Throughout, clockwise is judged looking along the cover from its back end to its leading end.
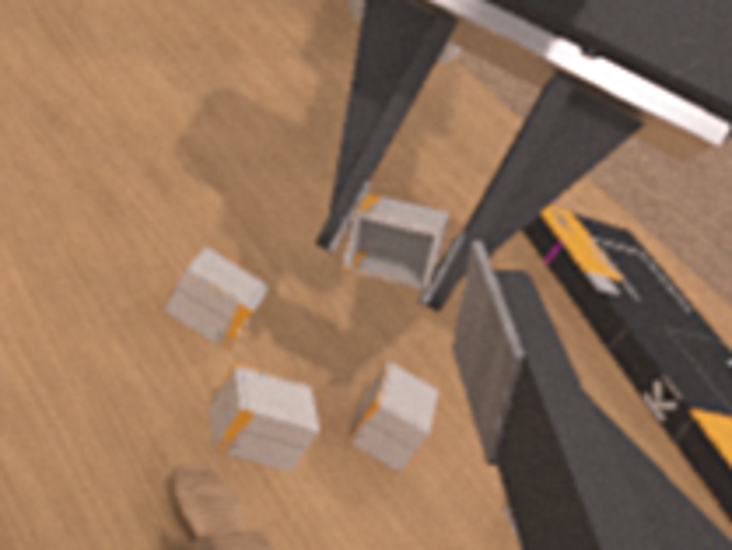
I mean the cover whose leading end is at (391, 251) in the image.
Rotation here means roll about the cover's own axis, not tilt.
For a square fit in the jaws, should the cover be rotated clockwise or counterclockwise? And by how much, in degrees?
Counterclockwise, 16°
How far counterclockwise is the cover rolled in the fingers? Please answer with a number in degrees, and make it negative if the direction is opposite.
-16
